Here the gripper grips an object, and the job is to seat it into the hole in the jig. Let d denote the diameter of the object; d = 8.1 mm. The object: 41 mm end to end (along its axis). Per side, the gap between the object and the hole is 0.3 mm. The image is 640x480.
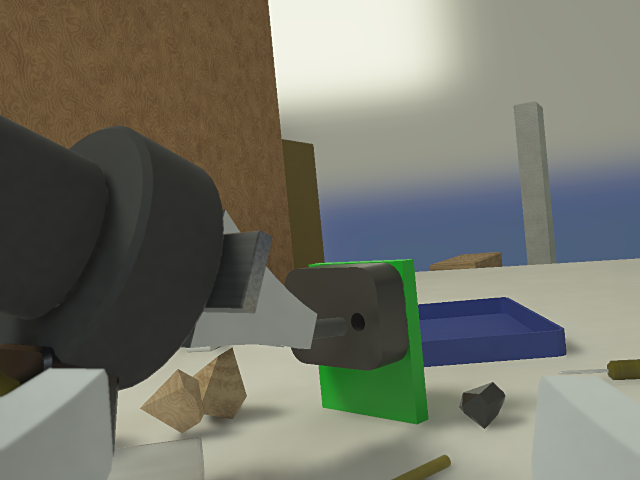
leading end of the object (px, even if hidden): [341, 326]
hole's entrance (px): [357, 322]
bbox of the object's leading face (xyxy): [336, 319, 347, 333]
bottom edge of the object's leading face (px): [343, 333]
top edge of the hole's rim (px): [355, 313]
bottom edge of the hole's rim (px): [360, 331]
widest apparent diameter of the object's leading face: 14 px
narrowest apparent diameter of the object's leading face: 11 px
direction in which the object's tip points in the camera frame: [0.66, 0.02, 0.75]
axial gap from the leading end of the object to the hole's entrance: 11 mm
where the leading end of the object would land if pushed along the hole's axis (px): [357, 322]
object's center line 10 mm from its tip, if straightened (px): [326, 330]
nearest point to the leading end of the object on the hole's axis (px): [341, 326]

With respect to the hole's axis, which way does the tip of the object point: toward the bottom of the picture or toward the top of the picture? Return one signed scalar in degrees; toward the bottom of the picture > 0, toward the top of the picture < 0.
+5

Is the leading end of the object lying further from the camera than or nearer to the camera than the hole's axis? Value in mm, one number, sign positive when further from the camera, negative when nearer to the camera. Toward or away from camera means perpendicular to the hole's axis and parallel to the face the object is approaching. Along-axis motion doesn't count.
0
